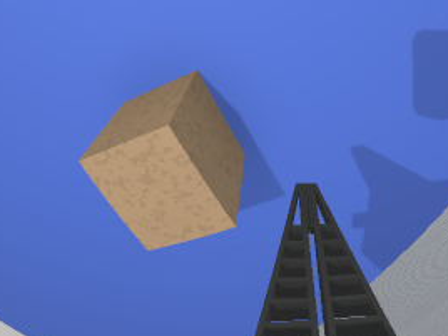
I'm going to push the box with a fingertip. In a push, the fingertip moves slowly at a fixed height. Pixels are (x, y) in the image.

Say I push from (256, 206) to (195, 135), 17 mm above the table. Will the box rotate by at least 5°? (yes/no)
yes
